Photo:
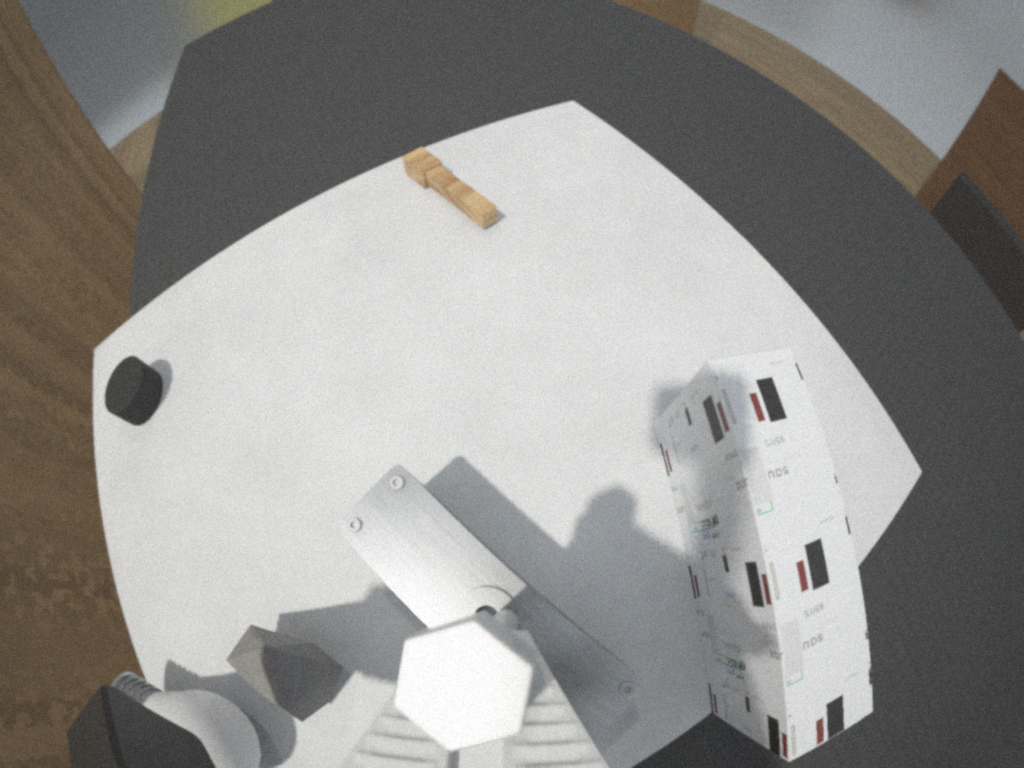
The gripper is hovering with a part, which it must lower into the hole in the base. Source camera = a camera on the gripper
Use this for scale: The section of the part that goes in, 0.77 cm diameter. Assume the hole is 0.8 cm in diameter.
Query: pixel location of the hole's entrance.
(486, 617)

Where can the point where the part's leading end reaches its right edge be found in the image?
(516, 621)

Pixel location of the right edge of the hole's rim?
(498, 617)

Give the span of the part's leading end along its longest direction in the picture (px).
21 px

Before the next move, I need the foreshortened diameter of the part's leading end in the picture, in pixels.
20 px

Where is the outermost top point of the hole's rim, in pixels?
(486, 605)

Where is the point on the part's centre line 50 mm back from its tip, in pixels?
(485, 652)

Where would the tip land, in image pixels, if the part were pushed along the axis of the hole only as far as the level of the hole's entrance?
(506, 620)

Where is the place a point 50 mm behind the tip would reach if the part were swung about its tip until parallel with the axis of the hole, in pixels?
(495, 654)

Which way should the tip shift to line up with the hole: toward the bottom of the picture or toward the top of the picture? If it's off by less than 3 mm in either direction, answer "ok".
ok

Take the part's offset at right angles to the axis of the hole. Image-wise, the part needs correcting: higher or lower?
Higher

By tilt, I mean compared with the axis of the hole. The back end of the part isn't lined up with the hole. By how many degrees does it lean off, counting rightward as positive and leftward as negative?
-2°

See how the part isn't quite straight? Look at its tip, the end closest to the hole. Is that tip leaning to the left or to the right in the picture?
Right

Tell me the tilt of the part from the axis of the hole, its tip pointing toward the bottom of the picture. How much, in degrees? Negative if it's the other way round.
0

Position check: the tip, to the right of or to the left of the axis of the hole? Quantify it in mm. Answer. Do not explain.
Right, 6.2 mm
